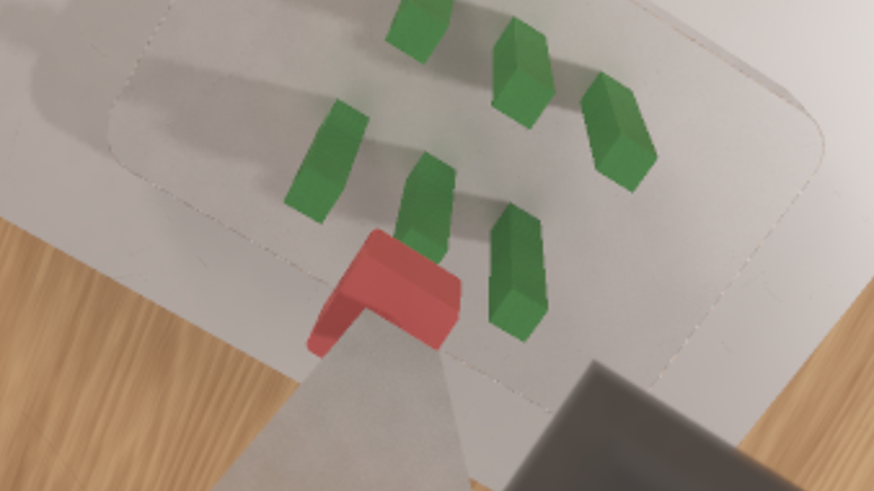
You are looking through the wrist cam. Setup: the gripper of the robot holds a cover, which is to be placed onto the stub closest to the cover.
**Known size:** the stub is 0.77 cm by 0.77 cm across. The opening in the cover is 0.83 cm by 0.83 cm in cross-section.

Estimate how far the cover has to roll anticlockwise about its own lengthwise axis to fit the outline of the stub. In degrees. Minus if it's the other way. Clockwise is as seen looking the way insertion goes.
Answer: 0
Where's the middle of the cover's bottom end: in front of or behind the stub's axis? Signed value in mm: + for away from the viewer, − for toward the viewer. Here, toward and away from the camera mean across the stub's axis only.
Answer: -5.0
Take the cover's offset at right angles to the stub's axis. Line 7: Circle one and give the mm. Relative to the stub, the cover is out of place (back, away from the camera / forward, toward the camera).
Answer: Forward, toward the camera, 5.0 mm
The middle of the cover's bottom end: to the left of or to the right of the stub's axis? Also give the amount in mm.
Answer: 2.9 mm left
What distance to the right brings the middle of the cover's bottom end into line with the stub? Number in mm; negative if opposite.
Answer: +2.9
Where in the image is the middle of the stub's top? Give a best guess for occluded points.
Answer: (417, 257)
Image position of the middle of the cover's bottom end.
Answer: (392, 296)
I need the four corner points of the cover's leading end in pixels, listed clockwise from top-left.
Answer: (375, 225), (465, 281), (408, 366), (319, 311)
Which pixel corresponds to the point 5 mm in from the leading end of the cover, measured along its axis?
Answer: (389, 306)
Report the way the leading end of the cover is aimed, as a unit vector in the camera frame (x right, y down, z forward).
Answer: [0.00, -0.15, 0.99]
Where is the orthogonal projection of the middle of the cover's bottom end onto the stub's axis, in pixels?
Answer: (405, 329)
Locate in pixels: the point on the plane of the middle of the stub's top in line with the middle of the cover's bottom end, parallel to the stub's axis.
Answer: (405, 227)
